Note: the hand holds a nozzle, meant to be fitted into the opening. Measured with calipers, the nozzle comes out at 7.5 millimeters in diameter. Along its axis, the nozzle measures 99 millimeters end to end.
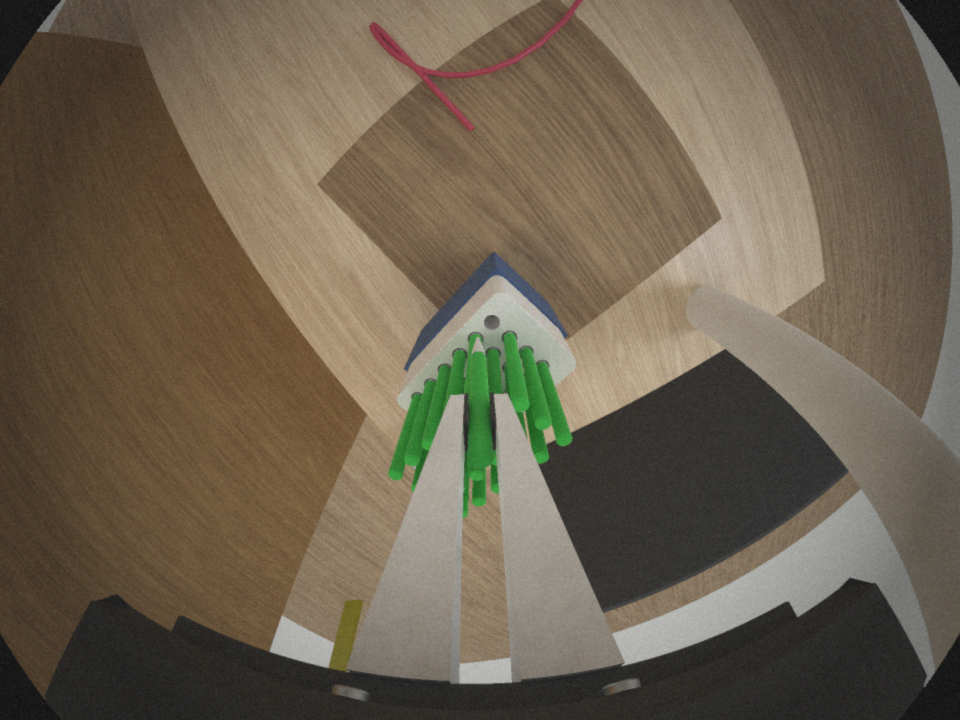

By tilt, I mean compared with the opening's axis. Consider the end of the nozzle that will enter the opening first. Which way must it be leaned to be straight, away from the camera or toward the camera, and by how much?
Toward the camera, 1.7°

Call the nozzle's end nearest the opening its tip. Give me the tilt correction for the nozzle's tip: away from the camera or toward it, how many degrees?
Toward the camera, 1.7°

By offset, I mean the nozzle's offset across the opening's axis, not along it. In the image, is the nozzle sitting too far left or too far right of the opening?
Left

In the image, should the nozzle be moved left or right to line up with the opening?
Right

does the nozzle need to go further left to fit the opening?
no

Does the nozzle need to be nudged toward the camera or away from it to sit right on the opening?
Toward it

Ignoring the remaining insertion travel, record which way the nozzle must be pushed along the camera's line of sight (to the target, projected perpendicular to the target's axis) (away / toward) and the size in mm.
Toward, 2.3 mm

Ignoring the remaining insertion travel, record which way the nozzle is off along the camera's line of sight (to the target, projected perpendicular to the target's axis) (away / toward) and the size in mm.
Away, 2.3 mm
